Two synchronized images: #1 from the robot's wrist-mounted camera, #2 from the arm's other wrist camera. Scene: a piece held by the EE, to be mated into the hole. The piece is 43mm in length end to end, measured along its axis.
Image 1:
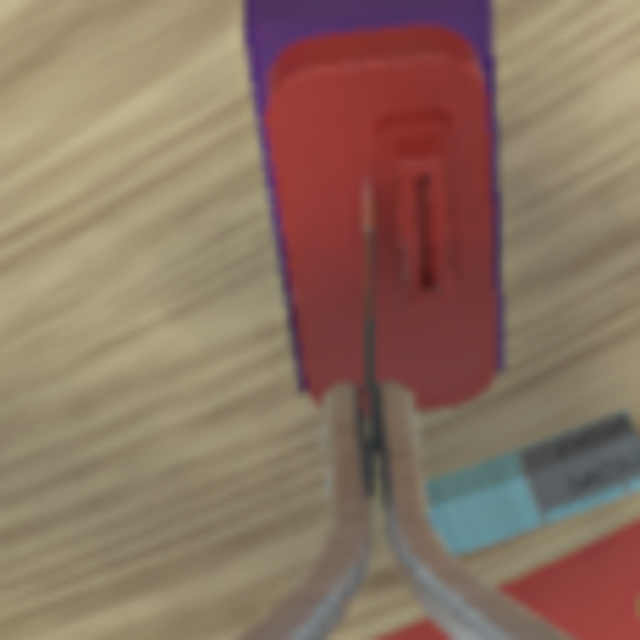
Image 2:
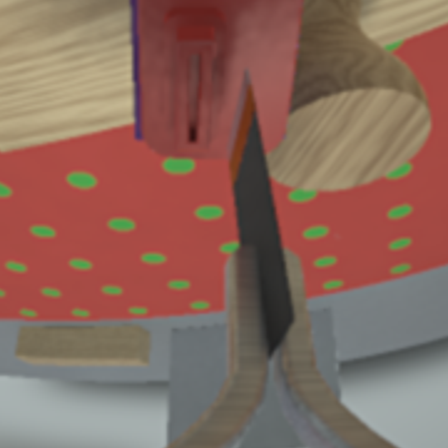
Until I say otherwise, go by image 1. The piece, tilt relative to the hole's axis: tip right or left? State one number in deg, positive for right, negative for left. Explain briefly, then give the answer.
Tip at (366, 236)
30 mm back along its center line: (370, 406)
If it were straight, that would be at (379, 416)
The difference has a component of 8.0 px left
At about 9.95 px/mm, that's 8.0 / 9.95 = 0.8 mm
Its back end leans asin(0.8 / 30) = 2° that way, so its tip points right
Answer: 2
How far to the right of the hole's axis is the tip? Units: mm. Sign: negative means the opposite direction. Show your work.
Tip at (366, 236), hole at (424, 235)
Gap along the axis ≈ 0.6 mm
Pushed straight in, it lands at (366, 233)
Its miss has a component of 58.0 px left
Scale that way ≈ 8.27 px/mm
Offset = 58.0 / 8.27 = 7.0 mm
Answer: -7.0
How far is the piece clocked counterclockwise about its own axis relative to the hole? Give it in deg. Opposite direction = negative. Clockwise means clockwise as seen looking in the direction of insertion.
-6
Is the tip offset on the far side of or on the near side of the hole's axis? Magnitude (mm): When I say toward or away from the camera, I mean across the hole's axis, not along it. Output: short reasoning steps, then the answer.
Image 1: tip at (366, 236), hole at (424, 235)
Image 2: tip at (237, 110), hole at (194, 101)
Let g be the gap along the axis, d the offset away from image 1's camera, and s the offset to the right in image 1
s ≈ -7.0 mm
In image 1 it looks -1.0 mm out along the axis: 0.63 g + 0.78 d + 0.03 s = -1.0
In image 2 it looks 1.7 mm out along the axis: 0.6 g - 0.8 d - 0.03 s = 1.7
Solving: g = 0.5 mm, d = -1.5 mm
Answer: near side, 1.5 mm
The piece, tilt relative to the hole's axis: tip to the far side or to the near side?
far side
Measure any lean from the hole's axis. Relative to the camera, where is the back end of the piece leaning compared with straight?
Toward the camera
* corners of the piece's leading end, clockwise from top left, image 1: (365, 179), (370, 179), (367, 289), (362, 289)
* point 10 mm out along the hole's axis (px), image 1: (432, 289)
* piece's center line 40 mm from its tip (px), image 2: (269, 332)
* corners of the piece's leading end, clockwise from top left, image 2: (244, 69), (248, 69), (229, 146), (226, 146)
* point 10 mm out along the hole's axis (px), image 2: (195, 141)
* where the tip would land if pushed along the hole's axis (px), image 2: (236, 108)
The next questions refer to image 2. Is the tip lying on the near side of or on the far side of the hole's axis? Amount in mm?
far side, 2.1 mm
